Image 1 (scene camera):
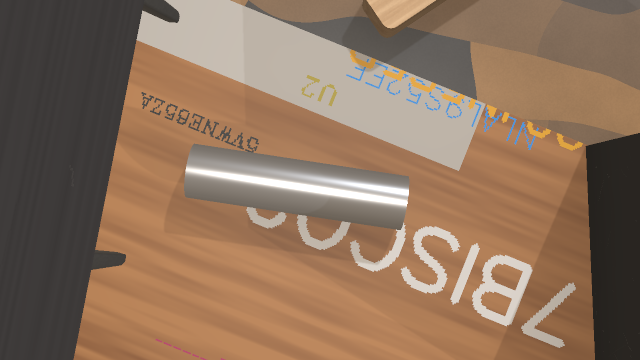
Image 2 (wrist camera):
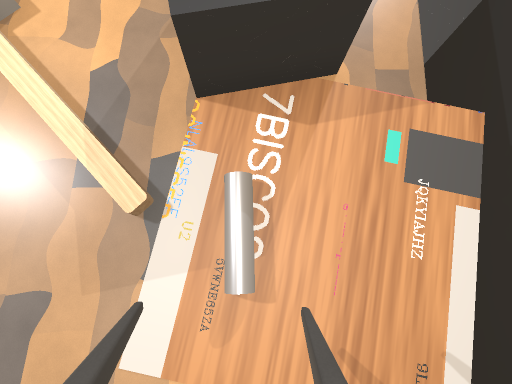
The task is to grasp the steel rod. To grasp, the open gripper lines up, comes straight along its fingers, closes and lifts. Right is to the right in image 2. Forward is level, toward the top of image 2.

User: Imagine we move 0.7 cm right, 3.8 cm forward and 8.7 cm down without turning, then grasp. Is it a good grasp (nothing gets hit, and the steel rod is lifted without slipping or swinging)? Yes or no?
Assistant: No
